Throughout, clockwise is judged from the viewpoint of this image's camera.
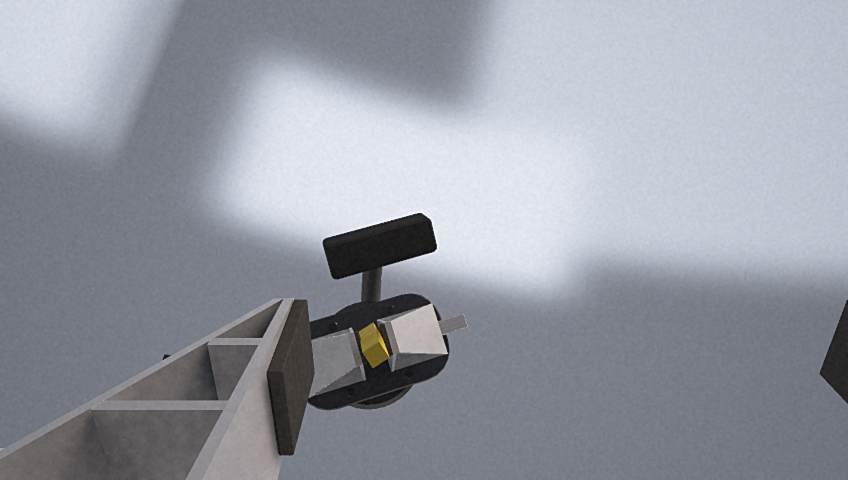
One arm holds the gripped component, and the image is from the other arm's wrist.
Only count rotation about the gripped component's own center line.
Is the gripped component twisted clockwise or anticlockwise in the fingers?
anticlockwise
